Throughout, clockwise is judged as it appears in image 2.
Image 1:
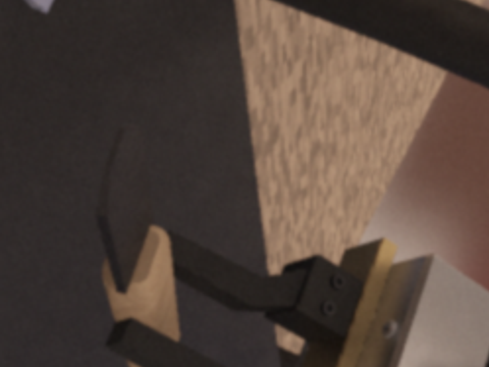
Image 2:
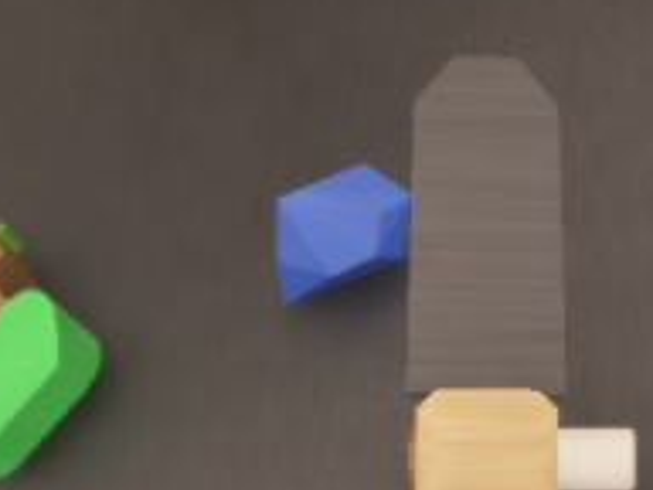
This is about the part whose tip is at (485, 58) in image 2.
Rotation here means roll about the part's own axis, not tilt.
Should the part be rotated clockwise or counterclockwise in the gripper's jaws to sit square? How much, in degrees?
4.7° counterclockwise
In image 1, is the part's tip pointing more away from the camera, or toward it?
toward
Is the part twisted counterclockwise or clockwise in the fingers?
clockwise
